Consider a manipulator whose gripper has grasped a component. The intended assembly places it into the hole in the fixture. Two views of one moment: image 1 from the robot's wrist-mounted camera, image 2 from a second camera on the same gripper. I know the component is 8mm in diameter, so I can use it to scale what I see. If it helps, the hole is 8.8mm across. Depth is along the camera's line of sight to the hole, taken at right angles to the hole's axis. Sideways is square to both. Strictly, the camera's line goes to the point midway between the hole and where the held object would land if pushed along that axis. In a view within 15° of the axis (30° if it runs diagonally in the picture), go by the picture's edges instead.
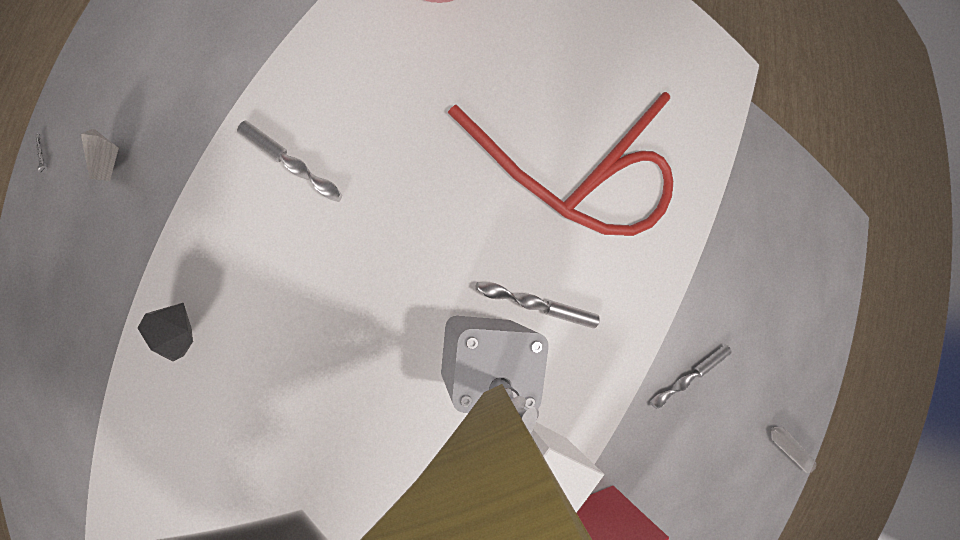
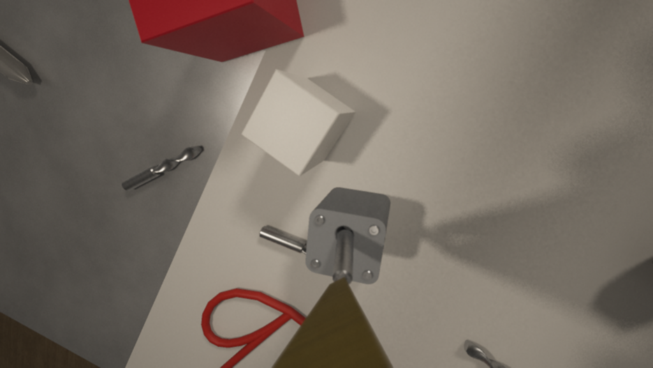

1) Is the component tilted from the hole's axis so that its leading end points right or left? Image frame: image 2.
Left
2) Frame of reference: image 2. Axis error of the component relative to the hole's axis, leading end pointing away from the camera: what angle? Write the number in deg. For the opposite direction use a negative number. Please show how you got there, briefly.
Leading end at (345, 235)
20 mm back along its center line: (343, 262)
If it were straight, that would be at (336, 254)
The difference has a component of 4.7 px away from the camera
At about 2.12 px/mm, that's 4.7 / 2.12 = 2.2 mm
Its back end leans asin(2.2 / 20) = 6° that way, so its leading end points toward the camera
Answer: -6
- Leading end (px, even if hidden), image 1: (499, 389)
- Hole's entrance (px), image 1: (500, 388)
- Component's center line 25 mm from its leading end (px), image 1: (506, 397)
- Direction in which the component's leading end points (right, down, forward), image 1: [-0.05, 0.18, 0.98]
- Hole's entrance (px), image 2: (344, 234)
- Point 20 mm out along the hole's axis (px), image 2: (335, 253)
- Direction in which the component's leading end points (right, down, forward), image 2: [0.09, -0.41, 0.91]
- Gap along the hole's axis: 0.9 mm
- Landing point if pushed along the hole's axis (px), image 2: (345, 235)
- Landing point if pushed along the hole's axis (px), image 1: (498, 388)
